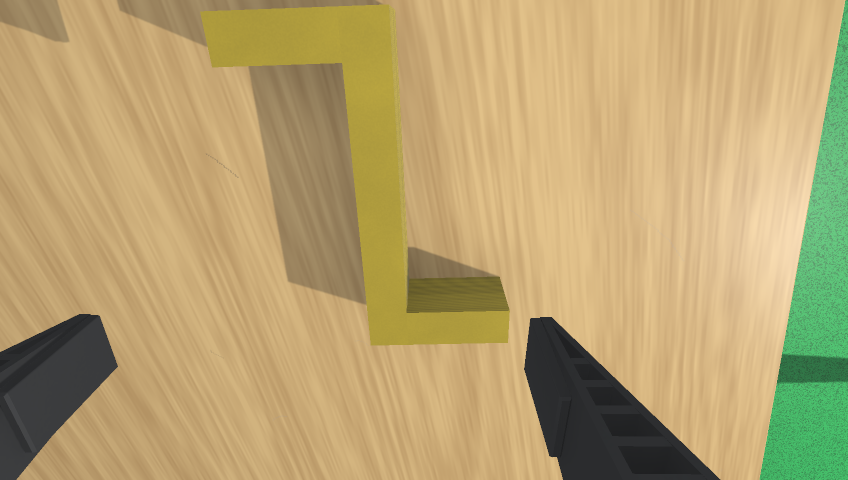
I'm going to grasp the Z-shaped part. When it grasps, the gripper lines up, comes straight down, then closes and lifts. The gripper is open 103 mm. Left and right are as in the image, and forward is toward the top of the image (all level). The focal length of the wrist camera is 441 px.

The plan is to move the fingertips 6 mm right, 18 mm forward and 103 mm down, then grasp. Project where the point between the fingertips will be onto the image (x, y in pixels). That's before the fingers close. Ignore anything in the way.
(379, 163)

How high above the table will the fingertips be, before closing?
19 mm

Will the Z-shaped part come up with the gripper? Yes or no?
Yes
